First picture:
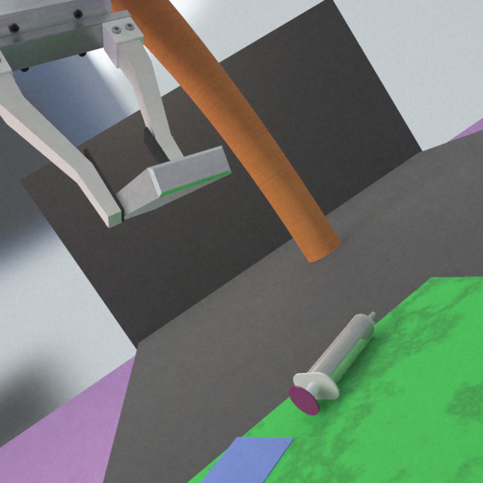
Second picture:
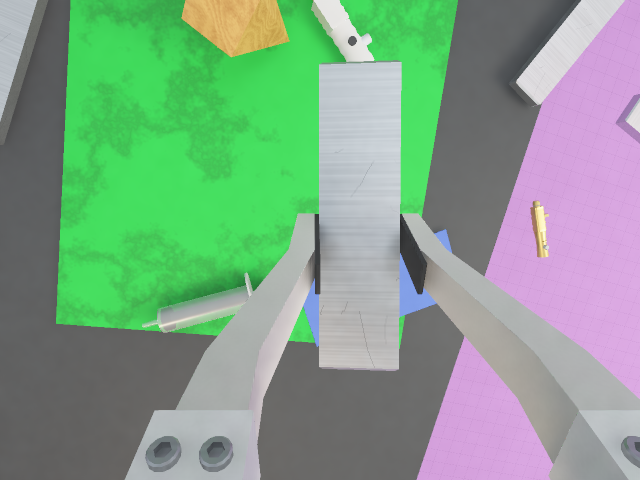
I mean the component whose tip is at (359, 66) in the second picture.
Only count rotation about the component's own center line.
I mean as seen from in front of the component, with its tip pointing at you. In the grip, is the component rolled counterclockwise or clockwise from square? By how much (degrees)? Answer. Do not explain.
clockwise, 5 degrees
